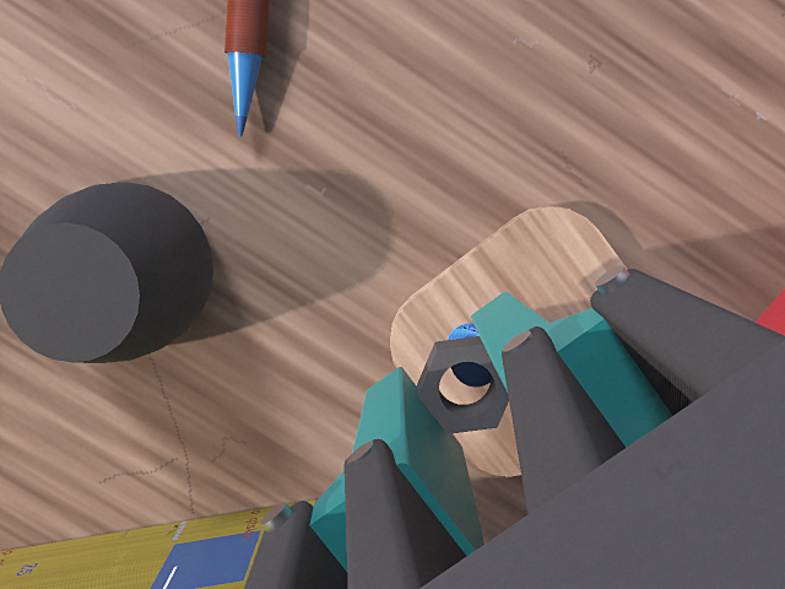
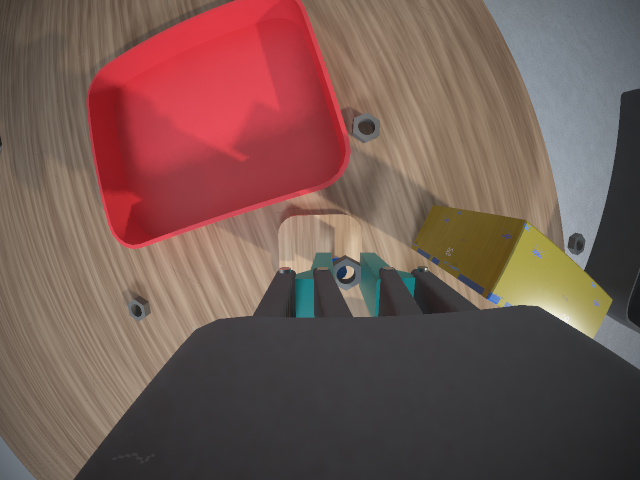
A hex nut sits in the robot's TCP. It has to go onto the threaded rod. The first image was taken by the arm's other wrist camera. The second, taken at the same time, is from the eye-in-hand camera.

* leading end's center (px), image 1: (463, 378)
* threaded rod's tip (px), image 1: (476, 363)
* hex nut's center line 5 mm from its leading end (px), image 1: (465, 384)
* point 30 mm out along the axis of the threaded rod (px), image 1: (494, 410)
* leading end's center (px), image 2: (345, 270)
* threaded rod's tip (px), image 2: (338, 271)
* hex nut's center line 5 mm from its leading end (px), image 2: (345, 273)
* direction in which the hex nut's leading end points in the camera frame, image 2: [0.01, -0.19, 0.98]
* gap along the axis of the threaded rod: 0.4 mm
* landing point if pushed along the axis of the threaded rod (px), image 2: (345, 270)
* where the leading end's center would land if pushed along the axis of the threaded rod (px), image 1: (463, 377)
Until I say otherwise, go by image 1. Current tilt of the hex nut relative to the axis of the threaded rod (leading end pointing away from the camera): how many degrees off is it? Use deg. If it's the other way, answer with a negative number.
2
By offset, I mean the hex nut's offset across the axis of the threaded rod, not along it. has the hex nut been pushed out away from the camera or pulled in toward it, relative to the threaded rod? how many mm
pushed out away from the camera, 1.9 mm
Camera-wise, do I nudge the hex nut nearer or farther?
nearer
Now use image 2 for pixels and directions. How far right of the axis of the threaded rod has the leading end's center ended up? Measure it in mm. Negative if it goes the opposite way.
3.8
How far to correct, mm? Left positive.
3.8 mm
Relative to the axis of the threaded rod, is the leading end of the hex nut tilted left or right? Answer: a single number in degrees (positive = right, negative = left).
1
